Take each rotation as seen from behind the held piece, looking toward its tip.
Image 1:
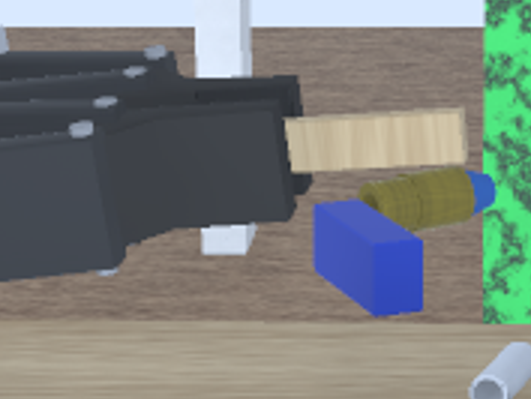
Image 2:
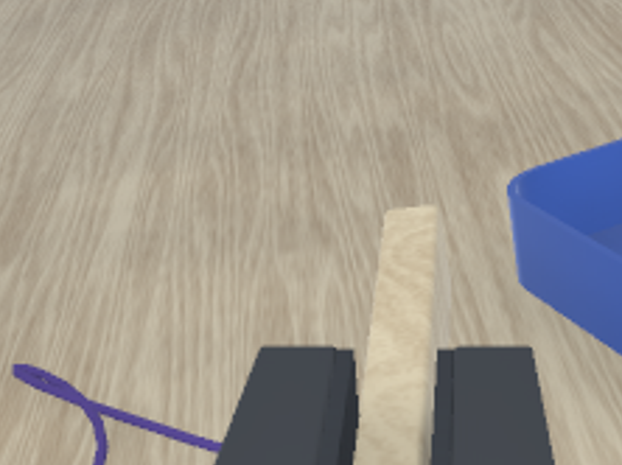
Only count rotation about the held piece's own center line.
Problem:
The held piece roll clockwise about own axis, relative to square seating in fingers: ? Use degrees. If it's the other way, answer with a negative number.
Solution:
-7.1
